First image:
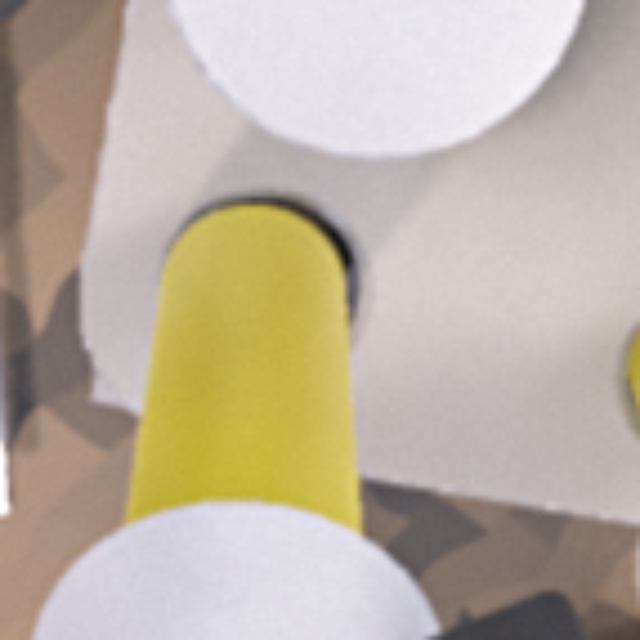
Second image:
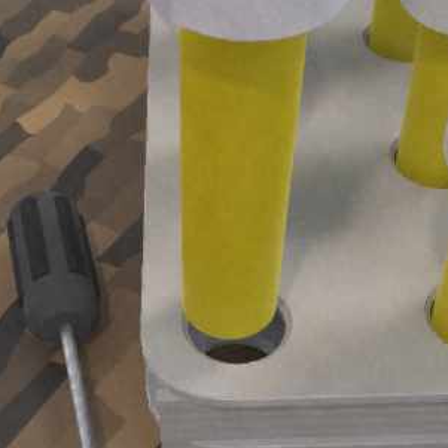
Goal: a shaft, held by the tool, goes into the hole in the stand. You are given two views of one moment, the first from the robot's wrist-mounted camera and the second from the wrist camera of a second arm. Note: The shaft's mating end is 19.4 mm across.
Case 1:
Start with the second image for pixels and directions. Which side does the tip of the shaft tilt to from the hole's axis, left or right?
left
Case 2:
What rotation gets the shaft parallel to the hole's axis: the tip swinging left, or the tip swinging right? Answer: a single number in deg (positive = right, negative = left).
2
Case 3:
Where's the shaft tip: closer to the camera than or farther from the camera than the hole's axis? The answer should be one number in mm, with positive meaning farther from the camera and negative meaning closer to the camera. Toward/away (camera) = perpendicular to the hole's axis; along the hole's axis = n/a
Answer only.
1
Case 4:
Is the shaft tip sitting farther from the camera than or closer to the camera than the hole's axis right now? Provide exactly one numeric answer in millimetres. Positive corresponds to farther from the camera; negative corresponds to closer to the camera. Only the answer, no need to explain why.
1
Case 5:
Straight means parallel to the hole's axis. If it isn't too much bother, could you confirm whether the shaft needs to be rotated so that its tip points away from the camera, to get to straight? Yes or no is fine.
No
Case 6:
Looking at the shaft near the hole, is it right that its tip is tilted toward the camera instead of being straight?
No
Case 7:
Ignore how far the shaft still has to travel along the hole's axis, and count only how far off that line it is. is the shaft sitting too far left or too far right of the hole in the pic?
too far left
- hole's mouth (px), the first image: [266, 290]
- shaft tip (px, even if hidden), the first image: [252, 288]
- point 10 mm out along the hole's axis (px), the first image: [263, 325]
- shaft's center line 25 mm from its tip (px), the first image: [248, 392]
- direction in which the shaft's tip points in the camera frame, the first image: [-0.03, -0.29, 0.96]
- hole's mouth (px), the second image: [236, 320]
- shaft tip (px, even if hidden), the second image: [229, 304]
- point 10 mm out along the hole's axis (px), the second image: [237, 288]
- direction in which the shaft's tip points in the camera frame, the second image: [-0.03, 0.61, 0.79]
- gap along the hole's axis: 4 mm
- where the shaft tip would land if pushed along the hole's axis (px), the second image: [229, 316]
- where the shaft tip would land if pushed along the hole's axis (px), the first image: [253, 276]
